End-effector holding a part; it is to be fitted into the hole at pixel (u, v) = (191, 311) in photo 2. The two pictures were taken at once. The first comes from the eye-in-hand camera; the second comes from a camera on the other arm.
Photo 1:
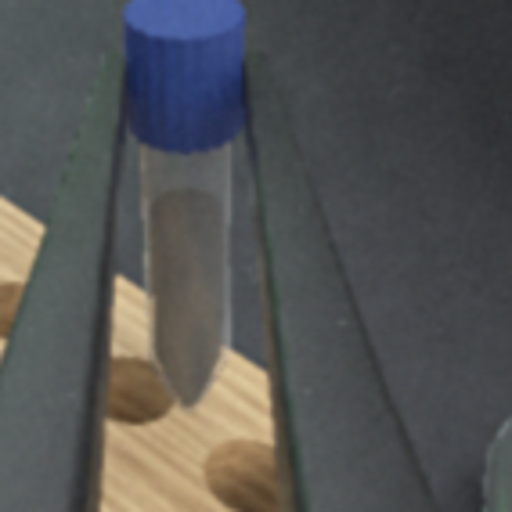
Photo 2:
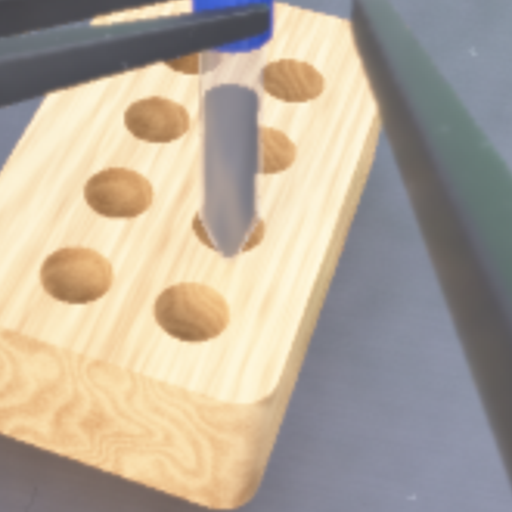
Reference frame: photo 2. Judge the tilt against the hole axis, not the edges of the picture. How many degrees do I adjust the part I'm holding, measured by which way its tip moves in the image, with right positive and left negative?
-5°

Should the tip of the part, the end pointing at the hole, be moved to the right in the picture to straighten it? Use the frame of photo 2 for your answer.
No

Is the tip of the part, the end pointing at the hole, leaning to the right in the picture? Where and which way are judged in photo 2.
Yes

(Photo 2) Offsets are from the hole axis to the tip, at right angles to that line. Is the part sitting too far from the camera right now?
Yes

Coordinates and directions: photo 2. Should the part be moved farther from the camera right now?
No

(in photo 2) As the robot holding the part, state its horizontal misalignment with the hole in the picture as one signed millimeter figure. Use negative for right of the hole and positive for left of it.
-5 mm

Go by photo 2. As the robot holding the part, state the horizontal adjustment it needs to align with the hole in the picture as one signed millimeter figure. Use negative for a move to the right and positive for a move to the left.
+5 mm

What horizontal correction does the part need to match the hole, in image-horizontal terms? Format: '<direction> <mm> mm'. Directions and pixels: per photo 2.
left 5 mm

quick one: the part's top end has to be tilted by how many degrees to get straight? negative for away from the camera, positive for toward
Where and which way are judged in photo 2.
+10°

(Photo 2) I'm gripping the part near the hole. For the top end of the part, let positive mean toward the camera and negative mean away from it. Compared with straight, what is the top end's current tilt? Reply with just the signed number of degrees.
-10
